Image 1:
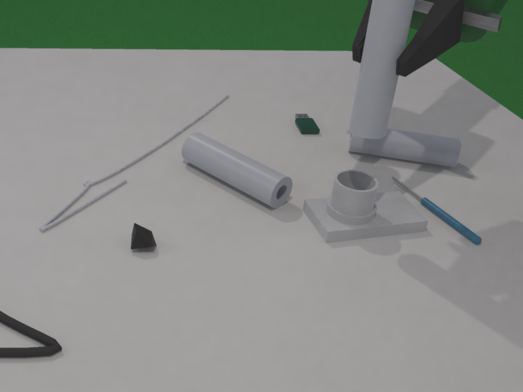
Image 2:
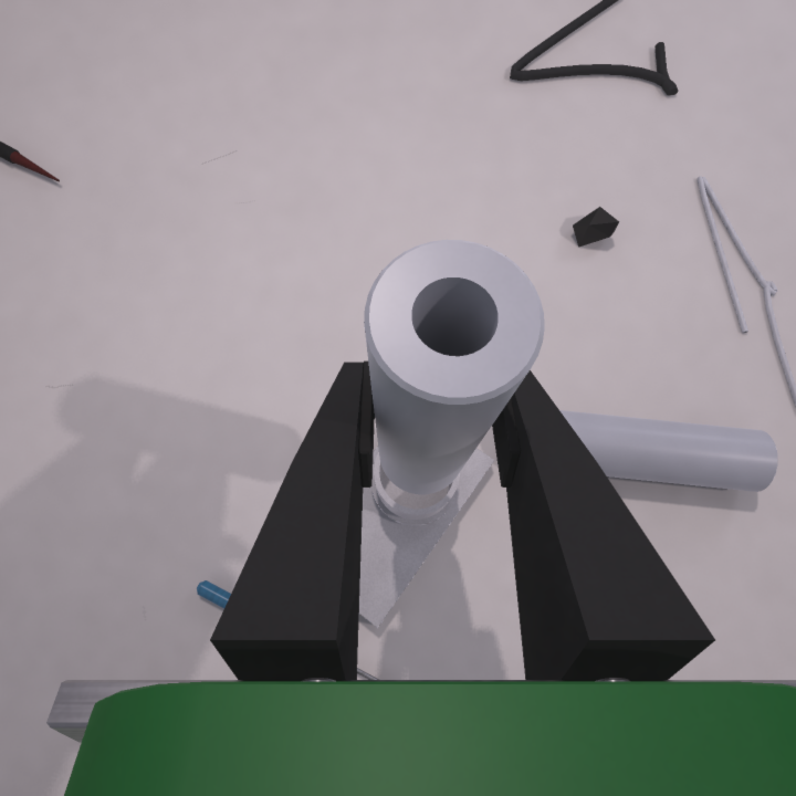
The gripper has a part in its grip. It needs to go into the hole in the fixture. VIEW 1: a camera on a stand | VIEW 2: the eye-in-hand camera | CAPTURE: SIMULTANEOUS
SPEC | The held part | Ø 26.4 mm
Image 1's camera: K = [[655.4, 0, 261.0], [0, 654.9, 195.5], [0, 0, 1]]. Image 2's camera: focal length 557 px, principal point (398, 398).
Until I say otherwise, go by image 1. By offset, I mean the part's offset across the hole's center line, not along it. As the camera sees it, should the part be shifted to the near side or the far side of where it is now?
the near side
